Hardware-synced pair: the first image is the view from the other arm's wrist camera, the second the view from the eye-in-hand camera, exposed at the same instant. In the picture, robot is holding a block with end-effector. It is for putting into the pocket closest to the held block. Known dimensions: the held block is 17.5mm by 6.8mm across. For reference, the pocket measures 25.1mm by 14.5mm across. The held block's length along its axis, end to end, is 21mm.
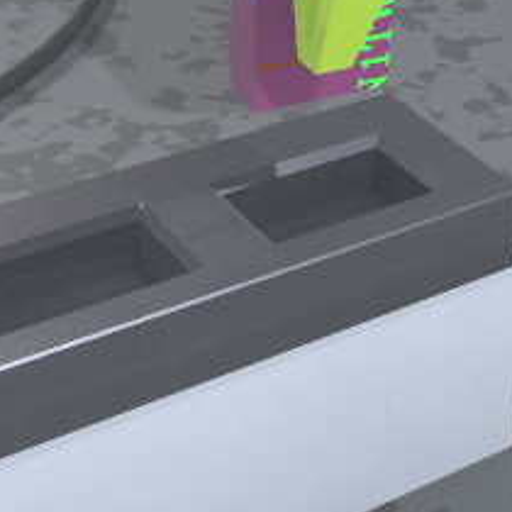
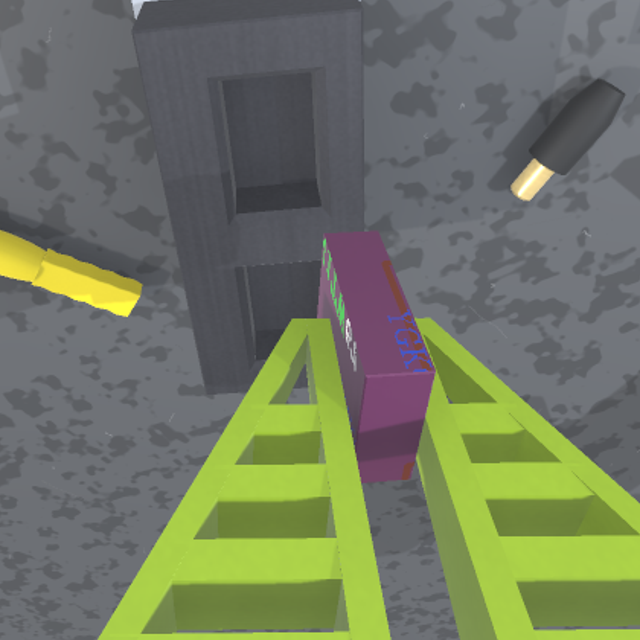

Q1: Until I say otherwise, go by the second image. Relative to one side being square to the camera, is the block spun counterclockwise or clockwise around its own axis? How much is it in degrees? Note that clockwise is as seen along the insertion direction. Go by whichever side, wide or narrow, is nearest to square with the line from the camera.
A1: clockwise, 17.0°
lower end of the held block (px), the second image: (345, 283)
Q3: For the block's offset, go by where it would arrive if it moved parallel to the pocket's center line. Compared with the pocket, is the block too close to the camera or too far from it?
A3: Too far
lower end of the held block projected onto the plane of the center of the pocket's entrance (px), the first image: (309, 229)
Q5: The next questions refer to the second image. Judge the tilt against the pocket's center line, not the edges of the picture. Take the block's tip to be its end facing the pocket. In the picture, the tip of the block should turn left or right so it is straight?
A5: right
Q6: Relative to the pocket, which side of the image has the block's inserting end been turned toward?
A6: Left
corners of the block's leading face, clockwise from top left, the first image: (230, 85), (360, 59), (386, 86), (254, 114)
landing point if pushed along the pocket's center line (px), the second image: (325, 189)
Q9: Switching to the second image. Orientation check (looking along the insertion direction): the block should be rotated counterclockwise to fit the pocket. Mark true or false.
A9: True
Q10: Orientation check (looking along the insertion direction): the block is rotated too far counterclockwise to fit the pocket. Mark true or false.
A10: False
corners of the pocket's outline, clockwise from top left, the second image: (217, 85), (316, 75), (322, 211), (235, 219)
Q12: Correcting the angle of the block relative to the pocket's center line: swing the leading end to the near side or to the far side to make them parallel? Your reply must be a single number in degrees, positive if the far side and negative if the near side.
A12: 0.1
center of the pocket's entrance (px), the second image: (273, 152)
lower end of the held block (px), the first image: (309, 86)
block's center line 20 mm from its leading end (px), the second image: (388, 427)
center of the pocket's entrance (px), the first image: (328, 185)
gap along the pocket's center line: 20.5 mm
